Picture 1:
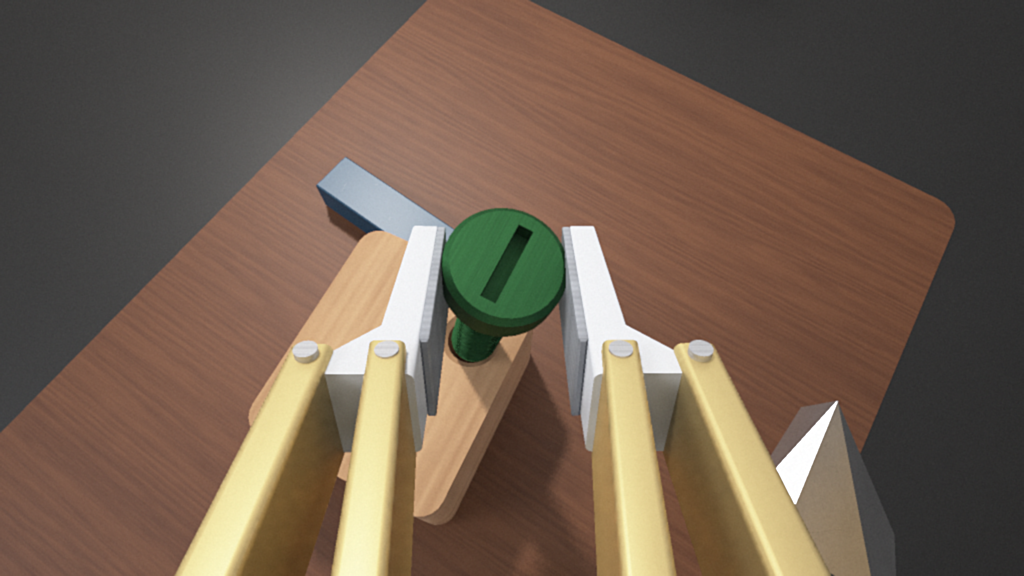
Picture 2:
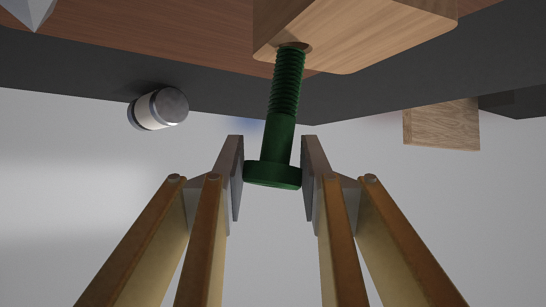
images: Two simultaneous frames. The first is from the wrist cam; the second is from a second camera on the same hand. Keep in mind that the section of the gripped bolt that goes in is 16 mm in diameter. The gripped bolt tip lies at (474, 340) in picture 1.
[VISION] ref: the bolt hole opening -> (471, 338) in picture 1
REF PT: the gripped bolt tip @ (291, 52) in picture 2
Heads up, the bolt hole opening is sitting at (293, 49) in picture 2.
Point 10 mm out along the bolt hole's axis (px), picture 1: (469, 328)
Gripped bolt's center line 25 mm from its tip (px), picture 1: (483, 319)
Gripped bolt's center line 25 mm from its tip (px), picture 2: (284, 97)
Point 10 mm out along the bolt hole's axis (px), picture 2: (293, 67)
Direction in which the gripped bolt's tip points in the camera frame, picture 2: [0.15, -0.98, 0.14]
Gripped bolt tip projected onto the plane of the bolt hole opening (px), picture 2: (291, 48)
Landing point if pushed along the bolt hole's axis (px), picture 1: (474, 342)
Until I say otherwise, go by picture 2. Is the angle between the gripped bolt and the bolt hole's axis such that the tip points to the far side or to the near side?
Far side
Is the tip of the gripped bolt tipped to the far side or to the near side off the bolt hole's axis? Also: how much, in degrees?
5 degrees to the far side
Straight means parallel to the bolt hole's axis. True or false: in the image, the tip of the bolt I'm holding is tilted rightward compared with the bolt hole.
True
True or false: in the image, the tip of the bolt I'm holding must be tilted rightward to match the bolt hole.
False
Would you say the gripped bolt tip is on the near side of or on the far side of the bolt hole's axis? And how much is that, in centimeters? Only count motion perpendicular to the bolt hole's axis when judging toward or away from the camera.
0.15 cm to the near side
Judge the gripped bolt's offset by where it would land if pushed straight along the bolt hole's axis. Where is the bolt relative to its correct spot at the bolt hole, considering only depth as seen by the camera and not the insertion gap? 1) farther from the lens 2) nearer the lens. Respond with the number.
2
